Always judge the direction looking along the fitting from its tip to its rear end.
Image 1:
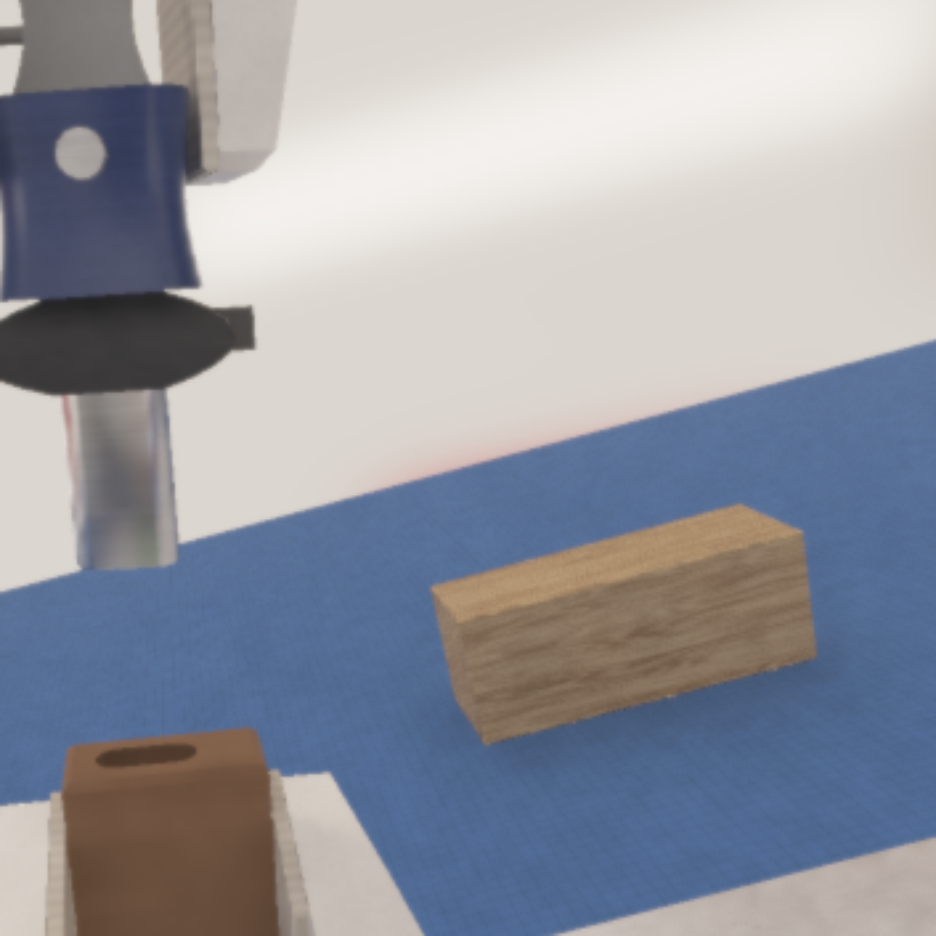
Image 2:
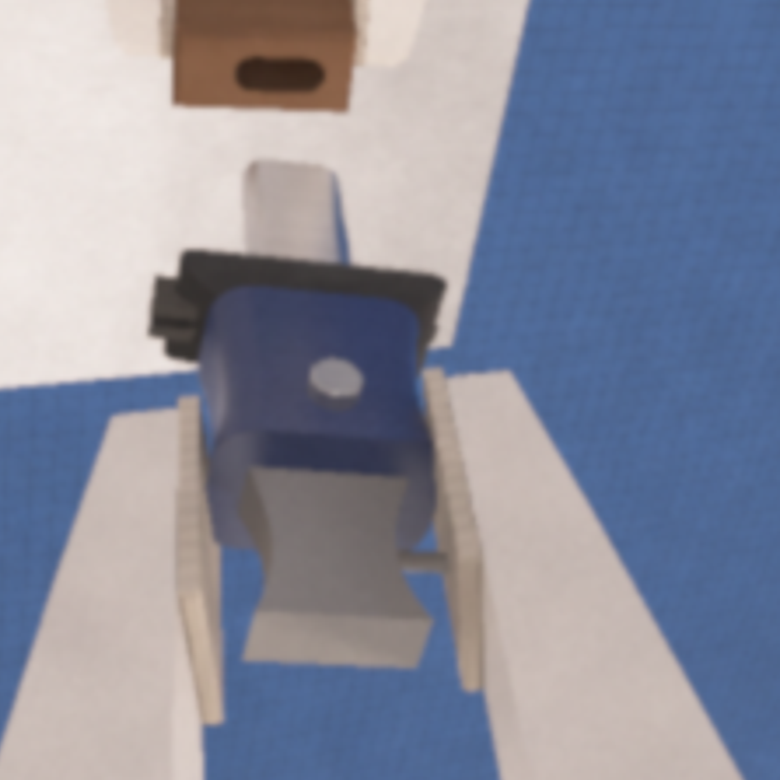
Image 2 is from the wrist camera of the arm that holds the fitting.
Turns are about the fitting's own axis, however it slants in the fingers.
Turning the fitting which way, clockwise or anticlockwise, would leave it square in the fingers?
clockwise

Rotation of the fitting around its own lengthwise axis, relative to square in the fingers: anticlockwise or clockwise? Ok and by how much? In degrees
anticlockwise, 15°

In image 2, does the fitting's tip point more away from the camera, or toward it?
away
